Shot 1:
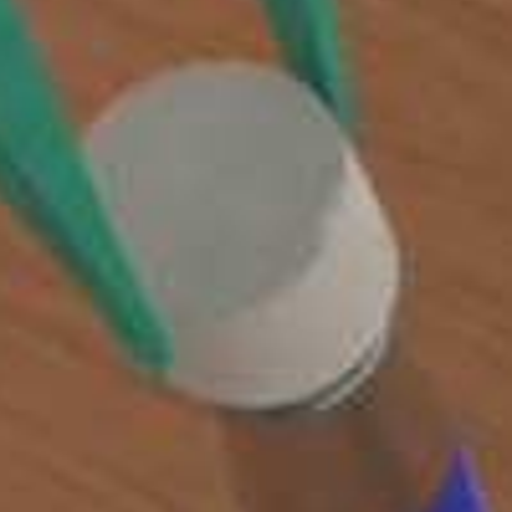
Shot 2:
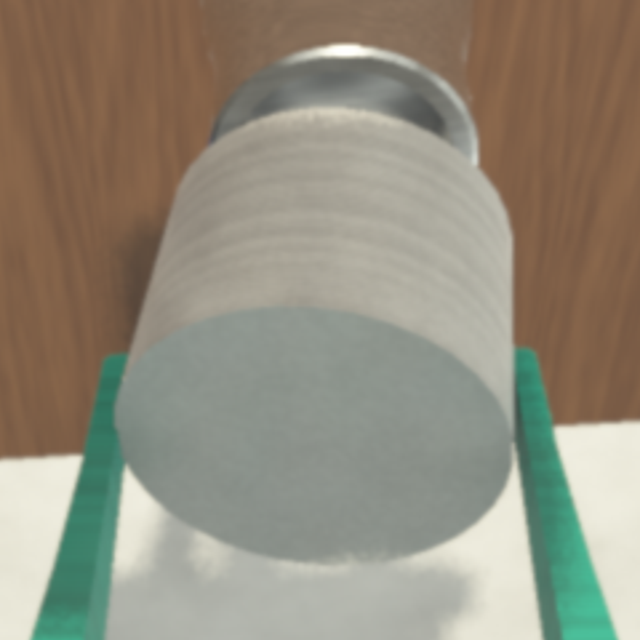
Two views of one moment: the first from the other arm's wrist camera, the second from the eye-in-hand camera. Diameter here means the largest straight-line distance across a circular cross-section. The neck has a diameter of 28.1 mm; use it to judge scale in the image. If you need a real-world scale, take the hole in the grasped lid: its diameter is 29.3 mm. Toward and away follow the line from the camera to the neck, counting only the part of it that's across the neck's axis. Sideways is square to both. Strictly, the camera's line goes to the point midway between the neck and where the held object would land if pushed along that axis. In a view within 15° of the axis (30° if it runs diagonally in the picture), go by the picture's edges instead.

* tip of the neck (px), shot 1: [281, 321]
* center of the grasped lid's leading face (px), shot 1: [267, 284]
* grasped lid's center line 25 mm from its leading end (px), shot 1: [204, 189]
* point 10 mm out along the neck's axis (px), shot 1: [263, 281]
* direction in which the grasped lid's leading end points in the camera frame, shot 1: [0.09, 0.37, 0.92]
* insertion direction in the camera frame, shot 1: [0.05, 0.47, 0.88]
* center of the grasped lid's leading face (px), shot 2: [340, 243]
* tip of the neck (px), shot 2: [343, 163]
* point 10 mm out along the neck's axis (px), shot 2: [345, 226]
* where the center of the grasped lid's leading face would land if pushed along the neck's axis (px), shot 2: [337, 172]
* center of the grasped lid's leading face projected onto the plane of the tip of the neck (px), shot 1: [286, 328]

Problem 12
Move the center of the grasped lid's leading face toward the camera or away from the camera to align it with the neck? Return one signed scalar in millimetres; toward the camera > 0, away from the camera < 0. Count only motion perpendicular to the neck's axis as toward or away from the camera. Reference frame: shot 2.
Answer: 1.2

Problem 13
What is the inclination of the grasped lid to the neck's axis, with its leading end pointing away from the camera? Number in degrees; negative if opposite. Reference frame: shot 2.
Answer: -0.5

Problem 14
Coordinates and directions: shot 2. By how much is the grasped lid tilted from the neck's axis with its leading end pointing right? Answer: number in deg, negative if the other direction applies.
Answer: 6.5

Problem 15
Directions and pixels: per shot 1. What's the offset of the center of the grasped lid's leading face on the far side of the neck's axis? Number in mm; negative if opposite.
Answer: -1.3

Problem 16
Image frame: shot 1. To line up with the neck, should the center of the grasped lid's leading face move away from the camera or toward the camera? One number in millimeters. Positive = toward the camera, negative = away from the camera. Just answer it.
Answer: -1.3
